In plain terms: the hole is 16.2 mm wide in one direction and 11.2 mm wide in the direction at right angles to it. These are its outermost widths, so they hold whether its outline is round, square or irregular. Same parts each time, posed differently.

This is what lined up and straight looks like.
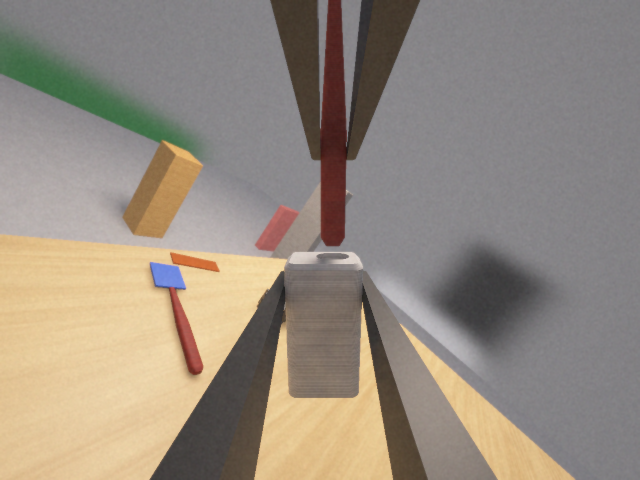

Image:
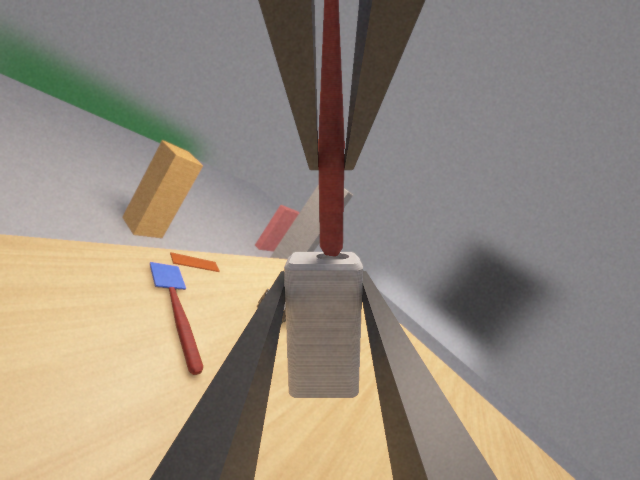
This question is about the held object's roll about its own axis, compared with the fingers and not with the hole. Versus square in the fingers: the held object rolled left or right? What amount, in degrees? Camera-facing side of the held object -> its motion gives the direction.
left, 23°
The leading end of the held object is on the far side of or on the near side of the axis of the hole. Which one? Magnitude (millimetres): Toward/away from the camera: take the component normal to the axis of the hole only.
0 mm
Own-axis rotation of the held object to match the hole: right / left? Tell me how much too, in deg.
right, 23°

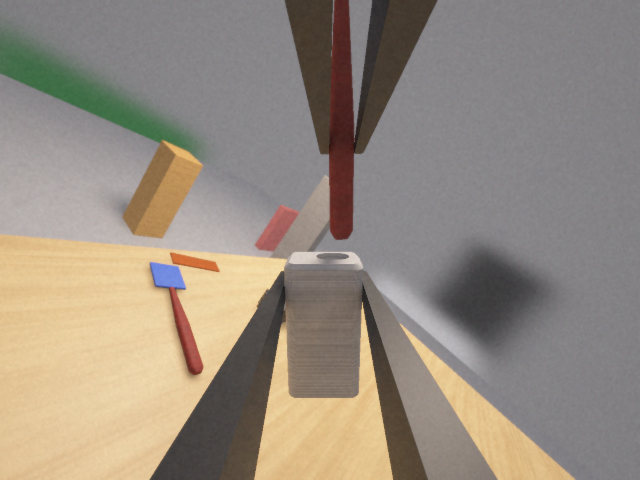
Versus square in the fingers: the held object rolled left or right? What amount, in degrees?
right, 19°
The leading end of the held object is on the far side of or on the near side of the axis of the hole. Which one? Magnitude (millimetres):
far side, 3 mm
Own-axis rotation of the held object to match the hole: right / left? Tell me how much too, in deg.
left, 19°

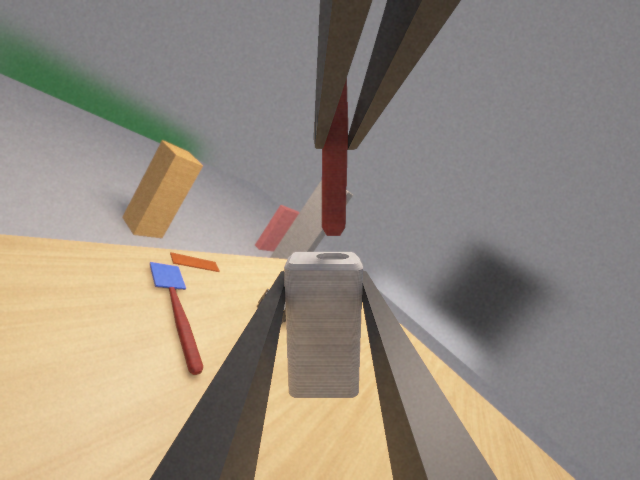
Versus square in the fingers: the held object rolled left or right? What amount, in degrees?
left, 12°
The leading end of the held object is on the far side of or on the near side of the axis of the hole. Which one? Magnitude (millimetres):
far side, 1 mm
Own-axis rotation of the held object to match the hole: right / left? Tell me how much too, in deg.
0°
